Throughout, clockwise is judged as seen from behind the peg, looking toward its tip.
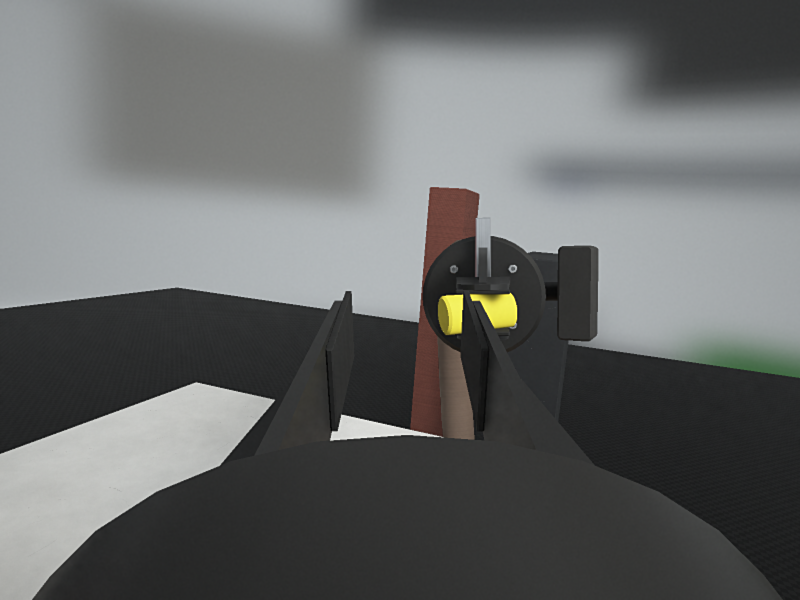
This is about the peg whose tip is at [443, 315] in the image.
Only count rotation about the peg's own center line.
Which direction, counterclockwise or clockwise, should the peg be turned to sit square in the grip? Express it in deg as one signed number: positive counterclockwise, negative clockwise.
10
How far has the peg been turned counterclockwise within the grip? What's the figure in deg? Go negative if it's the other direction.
-10
